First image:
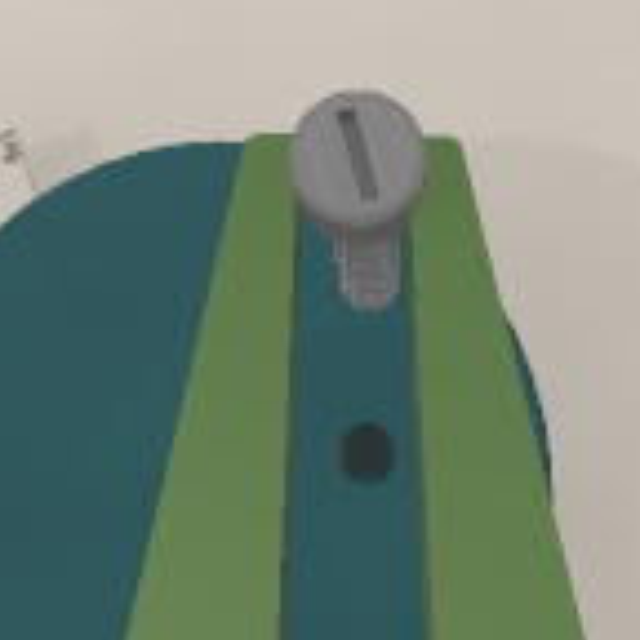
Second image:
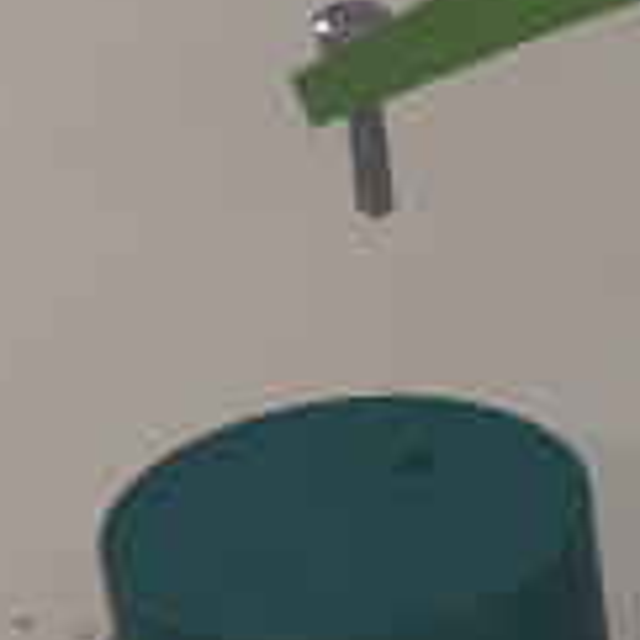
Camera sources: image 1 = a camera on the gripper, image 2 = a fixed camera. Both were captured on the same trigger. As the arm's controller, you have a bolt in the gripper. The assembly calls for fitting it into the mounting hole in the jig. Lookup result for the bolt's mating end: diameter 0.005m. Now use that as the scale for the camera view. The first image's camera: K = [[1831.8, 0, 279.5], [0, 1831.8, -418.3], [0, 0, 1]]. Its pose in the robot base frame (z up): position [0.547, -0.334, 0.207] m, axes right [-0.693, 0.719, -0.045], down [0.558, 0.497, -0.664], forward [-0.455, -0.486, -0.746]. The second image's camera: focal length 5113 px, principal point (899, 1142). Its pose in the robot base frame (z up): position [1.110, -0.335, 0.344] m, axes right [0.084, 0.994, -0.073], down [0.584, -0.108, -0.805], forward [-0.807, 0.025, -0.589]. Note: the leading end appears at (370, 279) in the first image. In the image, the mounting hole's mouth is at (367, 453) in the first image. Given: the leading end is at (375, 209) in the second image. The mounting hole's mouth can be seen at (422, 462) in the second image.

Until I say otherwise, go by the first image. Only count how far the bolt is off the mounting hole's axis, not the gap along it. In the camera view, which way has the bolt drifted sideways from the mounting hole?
To the right

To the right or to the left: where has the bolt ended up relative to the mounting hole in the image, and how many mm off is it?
To the right, 1 mm

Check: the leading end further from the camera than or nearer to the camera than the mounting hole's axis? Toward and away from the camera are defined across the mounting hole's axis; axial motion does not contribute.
further

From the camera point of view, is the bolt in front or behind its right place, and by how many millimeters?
Behind, 3 mm

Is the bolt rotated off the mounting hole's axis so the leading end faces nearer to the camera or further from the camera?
further

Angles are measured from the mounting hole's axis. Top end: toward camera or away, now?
toward
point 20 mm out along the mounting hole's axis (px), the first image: (365, 381)
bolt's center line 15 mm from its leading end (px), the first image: (363, 215)
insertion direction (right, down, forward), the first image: [0.05, 0.66, 0.75]
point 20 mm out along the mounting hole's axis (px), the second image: (403, 325)
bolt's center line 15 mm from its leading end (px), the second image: (363, 104)
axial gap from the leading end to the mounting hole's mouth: 35 mm
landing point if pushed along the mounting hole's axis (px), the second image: (411, 454)
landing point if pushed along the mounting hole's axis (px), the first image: (373, 422)
